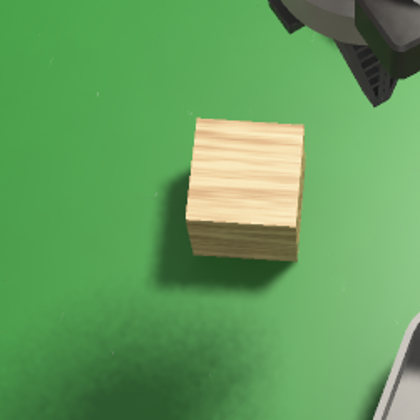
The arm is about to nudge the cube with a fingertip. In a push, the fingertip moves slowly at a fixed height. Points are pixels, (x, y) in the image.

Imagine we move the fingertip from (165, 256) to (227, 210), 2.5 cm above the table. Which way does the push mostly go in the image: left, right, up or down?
right

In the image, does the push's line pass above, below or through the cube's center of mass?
Through it

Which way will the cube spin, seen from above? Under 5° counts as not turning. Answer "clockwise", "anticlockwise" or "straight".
straight
